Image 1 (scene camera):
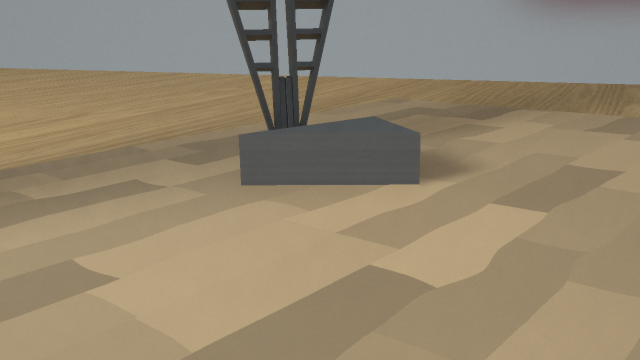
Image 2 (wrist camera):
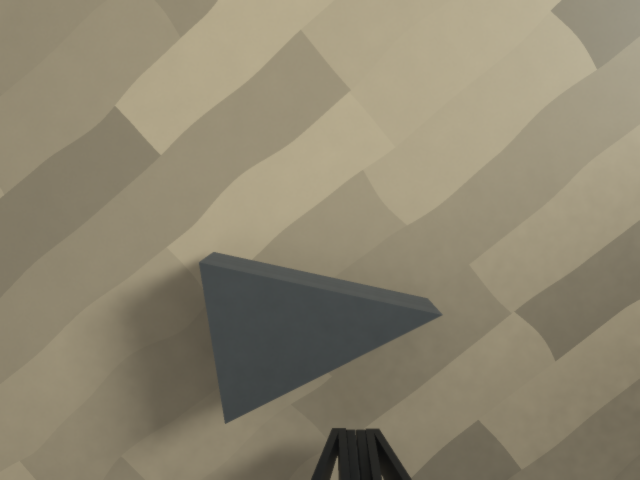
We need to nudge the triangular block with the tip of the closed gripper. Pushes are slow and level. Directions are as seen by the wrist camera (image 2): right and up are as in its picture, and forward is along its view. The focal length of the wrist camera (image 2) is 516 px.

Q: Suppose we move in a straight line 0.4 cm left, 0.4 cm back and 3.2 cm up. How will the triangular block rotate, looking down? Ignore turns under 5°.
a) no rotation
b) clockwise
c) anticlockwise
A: c

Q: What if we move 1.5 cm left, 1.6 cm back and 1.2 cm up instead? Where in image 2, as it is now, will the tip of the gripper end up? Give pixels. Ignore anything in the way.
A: (292, 411)
